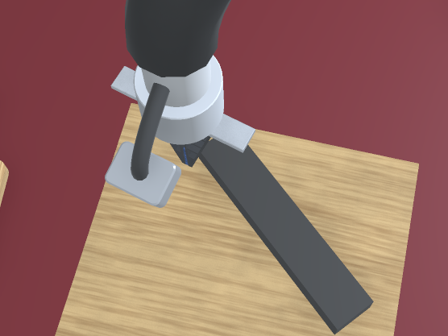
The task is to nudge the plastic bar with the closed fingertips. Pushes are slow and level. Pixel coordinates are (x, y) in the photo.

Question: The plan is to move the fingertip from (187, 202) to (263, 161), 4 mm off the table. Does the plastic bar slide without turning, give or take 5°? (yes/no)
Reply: no

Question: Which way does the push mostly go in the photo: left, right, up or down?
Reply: right
